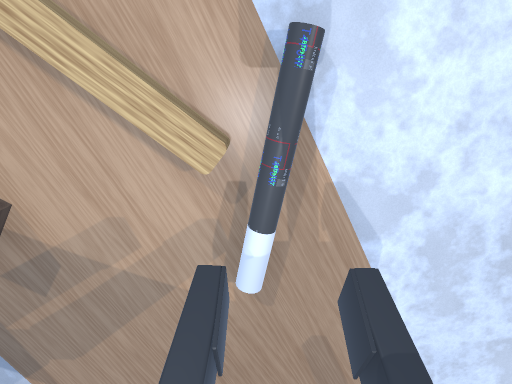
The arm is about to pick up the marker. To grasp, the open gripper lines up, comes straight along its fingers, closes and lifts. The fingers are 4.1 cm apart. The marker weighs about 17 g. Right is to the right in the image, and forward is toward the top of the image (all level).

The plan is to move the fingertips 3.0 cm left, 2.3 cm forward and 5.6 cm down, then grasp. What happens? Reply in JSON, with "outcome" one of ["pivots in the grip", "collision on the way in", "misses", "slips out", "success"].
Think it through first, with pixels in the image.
Open fingertips: (178, 174) and (258, 175)
Their height above the table: 1.2 cm
Way in: a finger hits the marker at (269, 201).
Answer: {"outcome": "collision on the way in"}

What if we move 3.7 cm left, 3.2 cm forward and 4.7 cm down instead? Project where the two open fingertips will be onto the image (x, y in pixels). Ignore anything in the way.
(156, 161) and (244, 162)

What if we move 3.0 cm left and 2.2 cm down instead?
(162, 249) and (258, 251)
